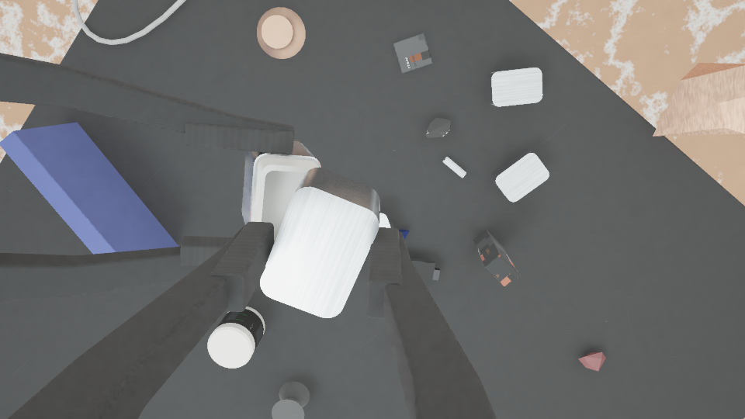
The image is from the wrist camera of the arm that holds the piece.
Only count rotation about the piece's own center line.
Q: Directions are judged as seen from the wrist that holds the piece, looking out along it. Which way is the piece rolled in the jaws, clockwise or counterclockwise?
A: Clockwise

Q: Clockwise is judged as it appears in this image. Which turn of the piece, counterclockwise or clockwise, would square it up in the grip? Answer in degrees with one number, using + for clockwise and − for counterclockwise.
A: -21

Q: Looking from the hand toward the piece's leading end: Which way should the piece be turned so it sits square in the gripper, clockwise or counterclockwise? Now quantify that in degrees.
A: Counterclockwise, 21 degrees

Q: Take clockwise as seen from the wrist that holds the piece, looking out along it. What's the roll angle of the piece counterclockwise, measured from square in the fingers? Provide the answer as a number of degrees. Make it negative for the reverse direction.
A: -21
